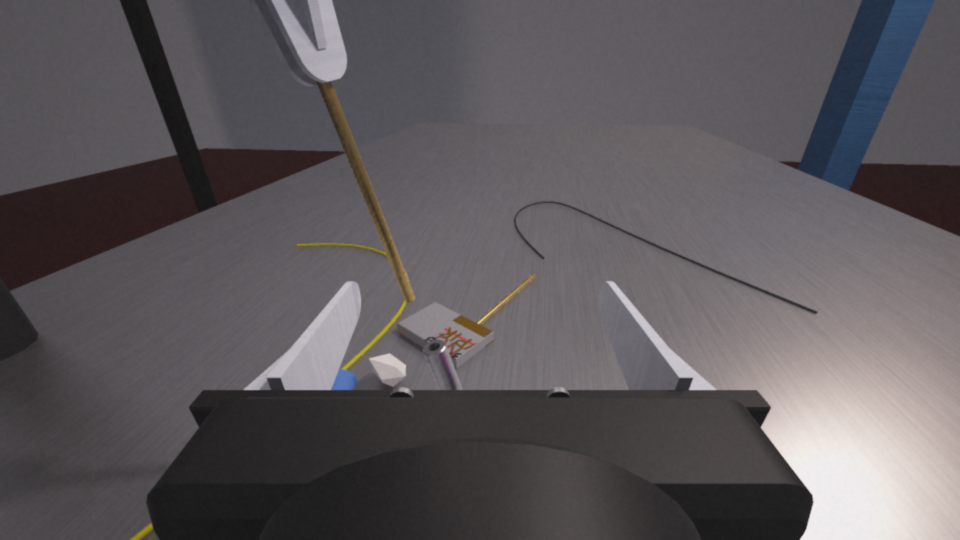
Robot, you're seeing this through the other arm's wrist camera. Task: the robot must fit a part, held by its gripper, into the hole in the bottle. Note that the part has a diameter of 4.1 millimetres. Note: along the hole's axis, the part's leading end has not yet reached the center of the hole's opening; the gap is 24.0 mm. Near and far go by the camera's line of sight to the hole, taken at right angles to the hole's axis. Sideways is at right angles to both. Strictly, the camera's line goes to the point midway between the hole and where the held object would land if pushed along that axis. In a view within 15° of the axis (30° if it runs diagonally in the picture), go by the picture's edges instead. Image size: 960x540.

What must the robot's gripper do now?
Move the part 2.0 mm to the right and 2.8 mm nearer to the camera. Then push it straight in.
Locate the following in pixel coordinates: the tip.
(410, 299)
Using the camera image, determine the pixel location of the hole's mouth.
(434, 346)
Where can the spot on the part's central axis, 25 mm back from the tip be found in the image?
(388, 244)
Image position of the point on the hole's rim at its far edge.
(432, 343)
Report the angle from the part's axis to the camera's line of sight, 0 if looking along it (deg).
60
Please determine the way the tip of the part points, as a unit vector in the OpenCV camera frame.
[0.23, 0.84, 0.49]
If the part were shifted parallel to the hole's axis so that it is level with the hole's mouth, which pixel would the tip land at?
(428, 344)
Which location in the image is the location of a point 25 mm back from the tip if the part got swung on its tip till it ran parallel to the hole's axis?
(388, 244)
